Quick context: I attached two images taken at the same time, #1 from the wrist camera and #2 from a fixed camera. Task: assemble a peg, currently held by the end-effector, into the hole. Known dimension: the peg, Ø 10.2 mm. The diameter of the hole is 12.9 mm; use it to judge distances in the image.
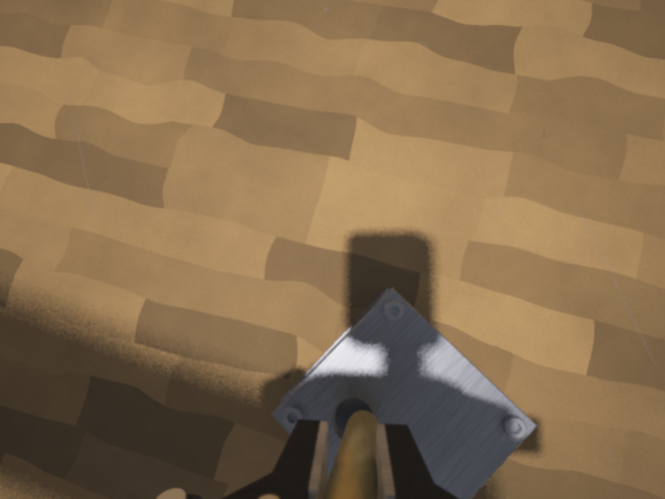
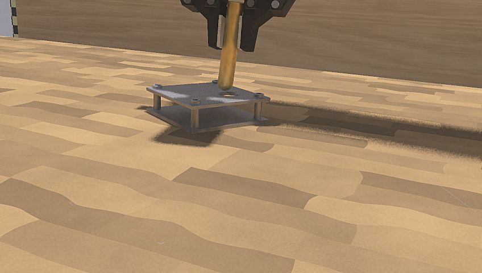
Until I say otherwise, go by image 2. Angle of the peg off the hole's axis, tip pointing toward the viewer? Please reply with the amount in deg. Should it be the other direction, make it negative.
-4
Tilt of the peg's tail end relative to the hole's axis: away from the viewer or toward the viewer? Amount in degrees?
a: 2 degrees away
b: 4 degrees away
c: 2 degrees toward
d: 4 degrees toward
d
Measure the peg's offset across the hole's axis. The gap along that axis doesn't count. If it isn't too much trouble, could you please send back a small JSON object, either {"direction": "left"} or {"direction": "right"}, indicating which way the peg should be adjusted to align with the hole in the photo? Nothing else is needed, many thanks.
{"direction": "right"}
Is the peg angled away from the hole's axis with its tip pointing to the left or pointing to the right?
Left
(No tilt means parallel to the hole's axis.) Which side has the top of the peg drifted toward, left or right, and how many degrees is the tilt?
Right, 5°
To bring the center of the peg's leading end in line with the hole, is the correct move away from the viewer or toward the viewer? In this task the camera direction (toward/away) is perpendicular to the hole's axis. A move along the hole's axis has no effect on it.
Toward
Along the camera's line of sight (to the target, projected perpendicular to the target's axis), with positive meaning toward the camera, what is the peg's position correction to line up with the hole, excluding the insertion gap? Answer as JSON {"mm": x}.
{"mm": 1}
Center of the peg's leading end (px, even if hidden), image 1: (364,423)
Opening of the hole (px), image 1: (353,419)
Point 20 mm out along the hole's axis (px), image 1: (353,450)
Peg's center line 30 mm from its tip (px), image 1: (355,471)
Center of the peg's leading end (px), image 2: (224,90)
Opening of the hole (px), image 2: (229,93)
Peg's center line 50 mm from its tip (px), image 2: (234,13)
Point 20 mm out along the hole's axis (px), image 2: (230,63)
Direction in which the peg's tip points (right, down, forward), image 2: [-0.14, 0.93, 0.35]
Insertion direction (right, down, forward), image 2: [-0.05, 0.96, 0.29]
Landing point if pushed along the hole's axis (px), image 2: (224,93)
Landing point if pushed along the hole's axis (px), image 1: (364,420)
